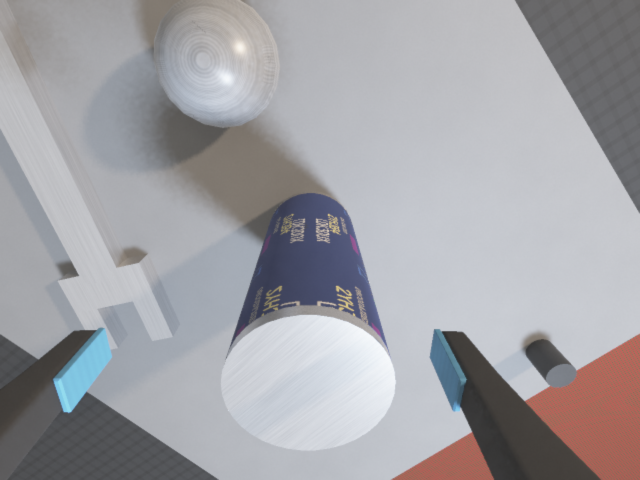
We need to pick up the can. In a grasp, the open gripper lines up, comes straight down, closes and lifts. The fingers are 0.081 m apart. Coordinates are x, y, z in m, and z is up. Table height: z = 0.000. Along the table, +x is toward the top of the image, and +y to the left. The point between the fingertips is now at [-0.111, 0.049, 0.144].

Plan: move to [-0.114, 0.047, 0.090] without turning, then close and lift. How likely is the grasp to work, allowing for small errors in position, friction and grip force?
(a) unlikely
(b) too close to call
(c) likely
a

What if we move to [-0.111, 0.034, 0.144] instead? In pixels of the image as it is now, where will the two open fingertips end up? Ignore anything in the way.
[171, 339] and [490, 340]

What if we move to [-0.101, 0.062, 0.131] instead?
[78, 281] and [375, 283]

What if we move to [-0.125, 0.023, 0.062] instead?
[262, 255] and [433, 256]

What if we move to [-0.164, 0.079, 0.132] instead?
[73, 449] and [316, 448]

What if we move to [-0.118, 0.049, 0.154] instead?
[95, 390] and [439, 390]

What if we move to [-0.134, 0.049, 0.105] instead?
[176, 326] and [393, 326]
